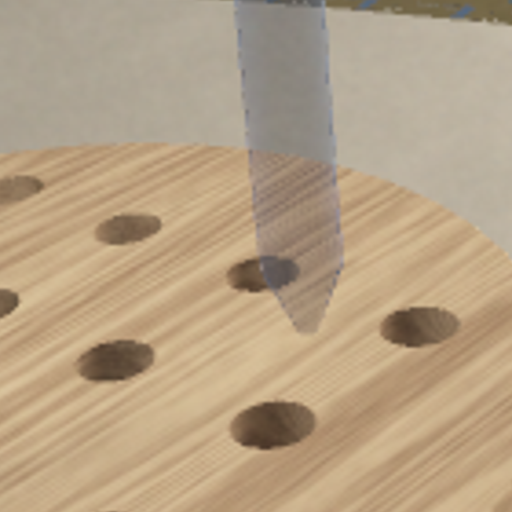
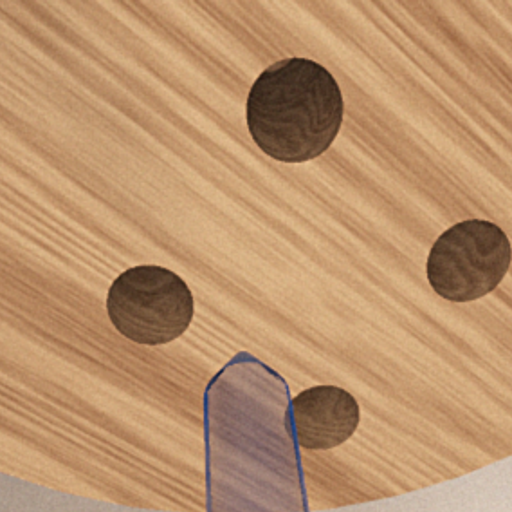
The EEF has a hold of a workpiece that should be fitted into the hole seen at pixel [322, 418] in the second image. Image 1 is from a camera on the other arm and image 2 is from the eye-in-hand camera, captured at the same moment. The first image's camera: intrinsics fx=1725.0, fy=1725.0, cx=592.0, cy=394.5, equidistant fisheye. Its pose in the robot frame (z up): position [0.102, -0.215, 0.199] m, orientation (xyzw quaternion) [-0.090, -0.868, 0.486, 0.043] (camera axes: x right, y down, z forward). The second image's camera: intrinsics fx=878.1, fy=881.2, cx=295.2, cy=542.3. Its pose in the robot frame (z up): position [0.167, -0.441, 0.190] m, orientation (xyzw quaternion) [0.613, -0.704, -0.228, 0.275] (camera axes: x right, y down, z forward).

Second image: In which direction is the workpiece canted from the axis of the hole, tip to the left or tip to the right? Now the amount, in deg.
right, 1°
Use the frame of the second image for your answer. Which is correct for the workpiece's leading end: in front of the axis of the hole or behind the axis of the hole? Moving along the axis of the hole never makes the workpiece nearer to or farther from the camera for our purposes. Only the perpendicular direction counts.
in front
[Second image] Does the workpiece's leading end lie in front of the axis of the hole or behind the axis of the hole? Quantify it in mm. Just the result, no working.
in front, 18 mm
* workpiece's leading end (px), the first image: [307, 330]
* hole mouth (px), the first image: [419, 326]
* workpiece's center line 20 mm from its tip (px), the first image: [296, 208]
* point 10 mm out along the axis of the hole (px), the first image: [415, 269]
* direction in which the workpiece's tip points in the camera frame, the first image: [0.00, 0.84, 0.54]
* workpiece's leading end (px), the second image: [243, 360]
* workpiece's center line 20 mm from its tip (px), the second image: [250, 439]
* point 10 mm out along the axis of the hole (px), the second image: [330, 453]
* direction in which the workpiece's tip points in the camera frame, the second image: [-0.09, -0.67, 0.74]
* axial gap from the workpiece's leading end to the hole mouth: 8 mm
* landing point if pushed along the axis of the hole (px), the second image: [240, 334]
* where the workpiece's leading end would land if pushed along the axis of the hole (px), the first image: [312, 375]
